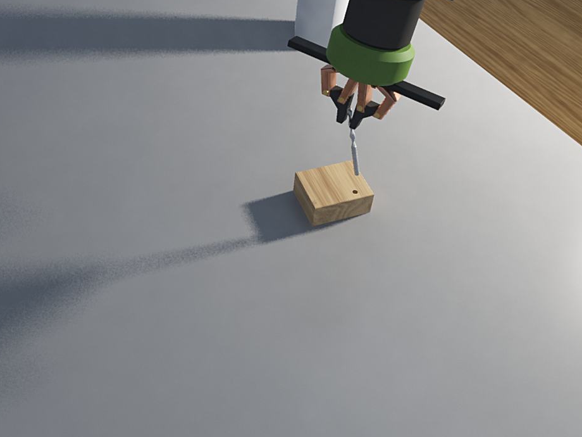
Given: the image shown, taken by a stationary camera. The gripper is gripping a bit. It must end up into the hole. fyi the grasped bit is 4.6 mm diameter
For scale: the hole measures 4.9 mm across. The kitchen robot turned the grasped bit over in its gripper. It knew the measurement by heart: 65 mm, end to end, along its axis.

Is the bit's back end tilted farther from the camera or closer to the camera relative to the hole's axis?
farther

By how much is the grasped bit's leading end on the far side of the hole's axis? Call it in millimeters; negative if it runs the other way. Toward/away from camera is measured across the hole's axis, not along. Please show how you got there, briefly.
Lower end at (357, 174), hole at (355, 191)
Gap along the axis ≈ 20.0 mm
Pushed straight in, it lands at (353, 190)
Its miss has a component of 1.4 px farther from the camera
Scale that way ≈ 0.78 px/mm
Offset = 1.4 / 0.78 = 1.8 mm
Answer: 1.8
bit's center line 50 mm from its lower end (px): (350, 124)
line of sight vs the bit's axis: 58°
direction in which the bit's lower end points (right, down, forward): [0.18, 0.82, 0.54]
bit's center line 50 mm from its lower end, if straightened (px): (366, 131)
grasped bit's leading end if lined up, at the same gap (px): (358, 176)
